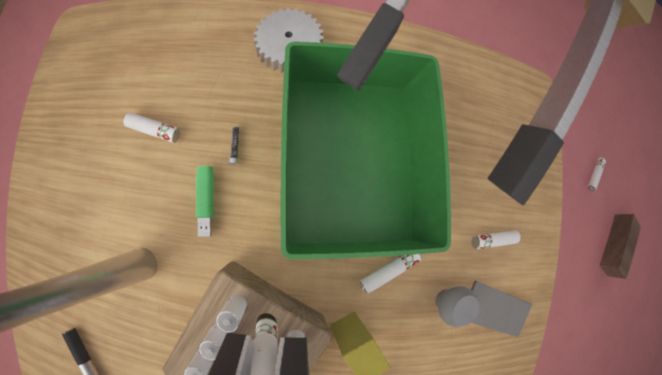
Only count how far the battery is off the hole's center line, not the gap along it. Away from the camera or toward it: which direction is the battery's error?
Toward the camera.
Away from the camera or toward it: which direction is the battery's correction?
Away from the camera.
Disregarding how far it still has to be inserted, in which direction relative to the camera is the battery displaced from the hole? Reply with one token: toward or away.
toward
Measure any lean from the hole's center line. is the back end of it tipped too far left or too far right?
right
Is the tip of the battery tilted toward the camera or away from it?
toward
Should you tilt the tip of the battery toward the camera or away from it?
away
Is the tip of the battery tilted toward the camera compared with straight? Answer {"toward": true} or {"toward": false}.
{"toward": true}
